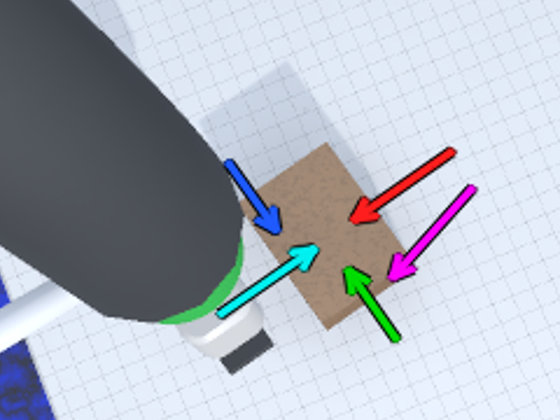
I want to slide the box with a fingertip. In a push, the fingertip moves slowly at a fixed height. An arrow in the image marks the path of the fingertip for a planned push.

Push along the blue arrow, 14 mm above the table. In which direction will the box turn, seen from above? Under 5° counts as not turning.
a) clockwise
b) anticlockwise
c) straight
b
